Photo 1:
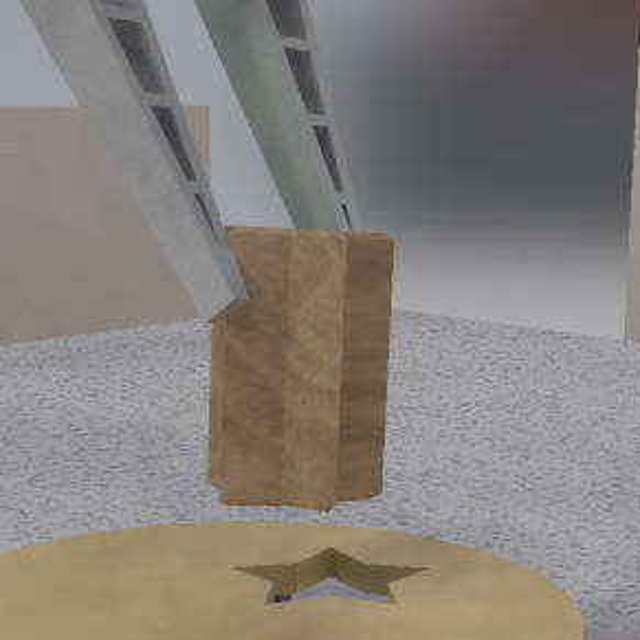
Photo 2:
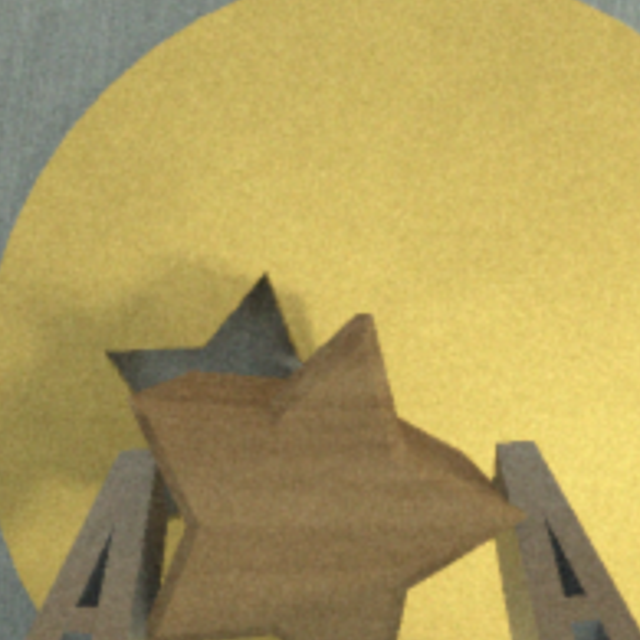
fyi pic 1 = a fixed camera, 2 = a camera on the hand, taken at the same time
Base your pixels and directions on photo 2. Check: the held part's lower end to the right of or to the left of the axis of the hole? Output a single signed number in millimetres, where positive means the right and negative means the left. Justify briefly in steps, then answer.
Leading end at [313, 454], hole at [242, 422]
Gap along the axis ≈ 17.0 mm
Pushed straight in, it lands at [303, 444]
Its miss has a component of 60.9 px to the right
Scale that way ≈ 7.29 px/mm
Offset = 60.9 / 7.29 = 8.4 mm
So: 8.4
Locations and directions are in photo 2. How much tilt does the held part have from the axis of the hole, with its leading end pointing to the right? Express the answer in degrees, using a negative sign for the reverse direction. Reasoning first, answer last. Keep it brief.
Leading end at [313, 454]
50 mm back along its center line: [308, 524]
If it were straight, that would be at [364, 499]
The difference has a component of 56.4 px to the left
At about 12.2 px/mm, that's 56.4 / 12.2 = 4.6 mm
Its rear end leans asin(4.6 / 50) = 5° that way, so its leading end points to the right
So: 5
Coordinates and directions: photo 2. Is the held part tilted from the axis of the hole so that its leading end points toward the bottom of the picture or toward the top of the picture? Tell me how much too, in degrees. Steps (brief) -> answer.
Leading end at [313, 454]
50 mm back along its center line: [308, 524]
If it were straight, that would be at [364, 499]
The difference has a component of 24.1 px toward the bottom of the picture
At about 12.0 px/mm, that's 24.1 / 12.0 = 2.0 mm
Its rear end leans asin(2.0 / 50) = 2° that way, so its leading end points toward the top of the picture
So: up, 2°
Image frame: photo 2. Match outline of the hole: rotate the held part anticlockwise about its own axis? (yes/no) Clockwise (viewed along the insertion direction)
yes
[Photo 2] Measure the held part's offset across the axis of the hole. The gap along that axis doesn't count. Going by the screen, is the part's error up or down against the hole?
The error is down on the screen.
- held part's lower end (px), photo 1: [289, 498]
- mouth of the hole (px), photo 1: [331, 577]
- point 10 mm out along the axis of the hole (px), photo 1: [331, 528]
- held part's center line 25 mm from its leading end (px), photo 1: [294, 368]
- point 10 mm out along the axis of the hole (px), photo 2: [244, 426]
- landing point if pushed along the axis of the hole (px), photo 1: [289, 582]
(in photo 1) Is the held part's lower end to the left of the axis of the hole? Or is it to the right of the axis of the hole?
left
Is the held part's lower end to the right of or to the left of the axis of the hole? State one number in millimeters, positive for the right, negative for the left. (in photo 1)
-8.2
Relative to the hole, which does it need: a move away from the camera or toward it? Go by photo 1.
away
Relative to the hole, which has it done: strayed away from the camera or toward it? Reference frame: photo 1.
toward
